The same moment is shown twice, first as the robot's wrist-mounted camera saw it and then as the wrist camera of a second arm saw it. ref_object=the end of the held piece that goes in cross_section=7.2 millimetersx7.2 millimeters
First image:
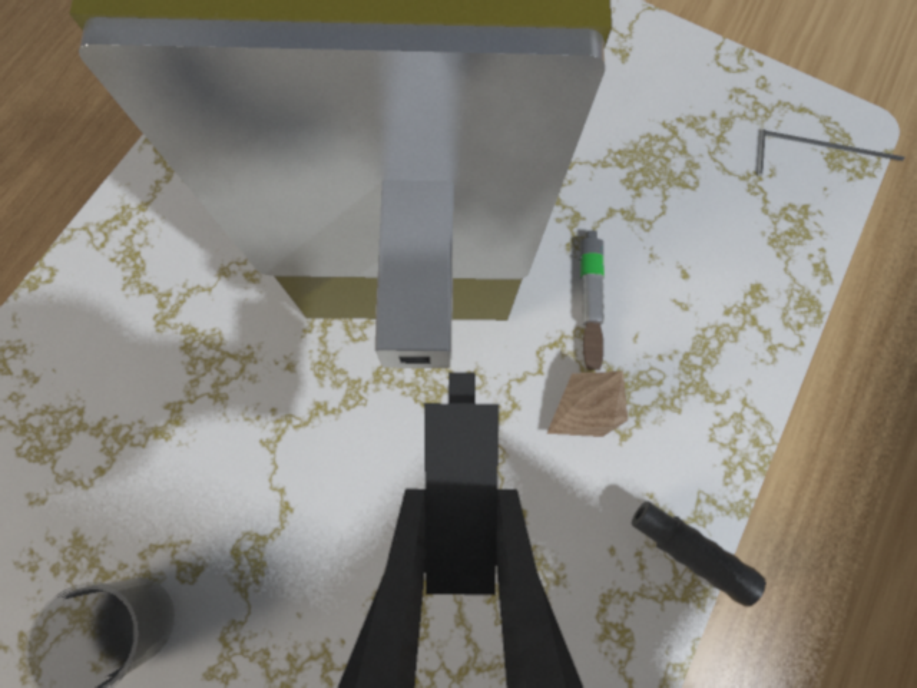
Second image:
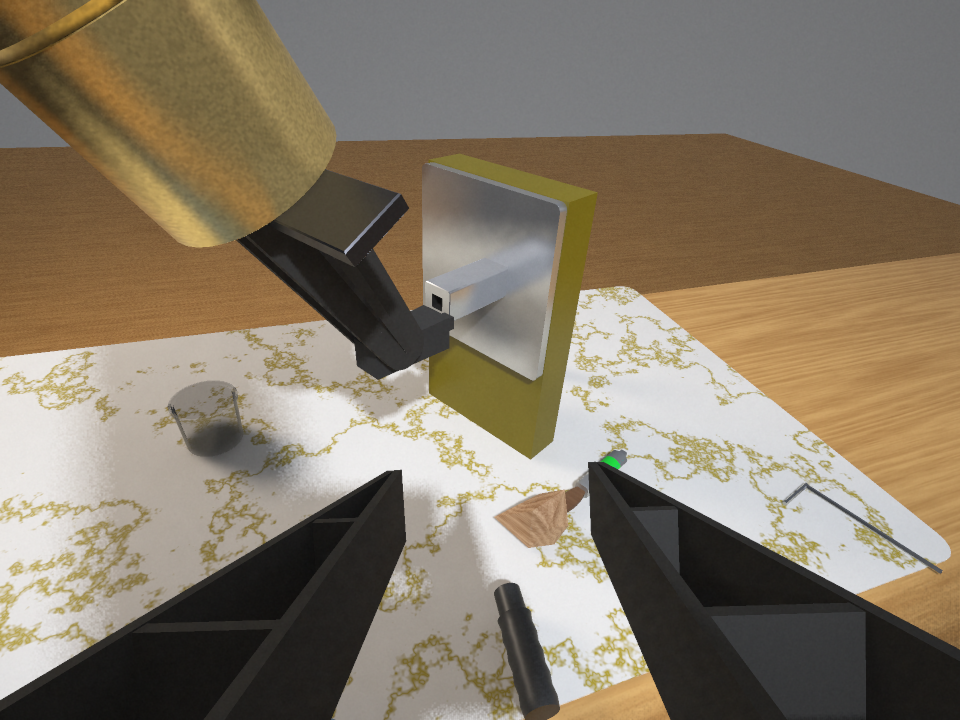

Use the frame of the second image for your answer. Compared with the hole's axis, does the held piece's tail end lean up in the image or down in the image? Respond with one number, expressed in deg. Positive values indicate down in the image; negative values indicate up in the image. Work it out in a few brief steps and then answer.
Tip at (449, 320)
50 mm back along its center line: (373, 355)
If it were straight, that would be at (373, 356)
The difference has a component of 0.9 px up in the image
At about 2.14 px/mm, that's 0.9 / 2.14 = 0.4 mm
Its tail end leans asin(0.4 / 50) = 0° that way
Answer: 0

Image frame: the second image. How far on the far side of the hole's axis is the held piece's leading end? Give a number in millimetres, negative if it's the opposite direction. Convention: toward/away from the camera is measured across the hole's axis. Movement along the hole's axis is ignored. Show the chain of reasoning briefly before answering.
The second image: tip at (449, 320), hole at (436, 302)
The first image: tip at (461, 374), hole at (415, 360)
Let g be the gap along the axis, d the offset away from the second image's camera, and s the offset downward in the second image
s ≈ 11.5 mm
In the second image it looks -2.2 mm out along the axis: 0.79 g + 0.61 d - 0.02 s = -2.2
In the first image it looks 12.8 mm across the axis (right is positive): -0.75 d + 0.66 s = 12.8
Solving: g = 2.9 mm, d = -6.9 mm
Answer: -6.9
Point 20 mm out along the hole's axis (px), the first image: (413, 436)
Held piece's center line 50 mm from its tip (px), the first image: (460, 570)
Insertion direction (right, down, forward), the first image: [0.00, -0.97, 0.25]
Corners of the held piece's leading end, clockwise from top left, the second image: (444, 312), (454, 316), (454, 328), (444, 324)
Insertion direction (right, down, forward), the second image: [0.67, -0.39, 0.63]
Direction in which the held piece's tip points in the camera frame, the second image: [0.68, -0.38, 0.63]
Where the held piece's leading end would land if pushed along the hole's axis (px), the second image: (453, 318)
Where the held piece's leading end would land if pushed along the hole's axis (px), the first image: (461, 364)

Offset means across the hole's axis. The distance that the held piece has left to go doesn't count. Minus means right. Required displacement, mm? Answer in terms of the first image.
12.6 mm

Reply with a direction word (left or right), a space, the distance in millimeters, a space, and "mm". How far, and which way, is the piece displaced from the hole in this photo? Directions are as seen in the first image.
right 12.6 mm

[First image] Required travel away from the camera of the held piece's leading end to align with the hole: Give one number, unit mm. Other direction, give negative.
-4.6

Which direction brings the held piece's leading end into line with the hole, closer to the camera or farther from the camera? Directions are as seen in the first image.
Closer
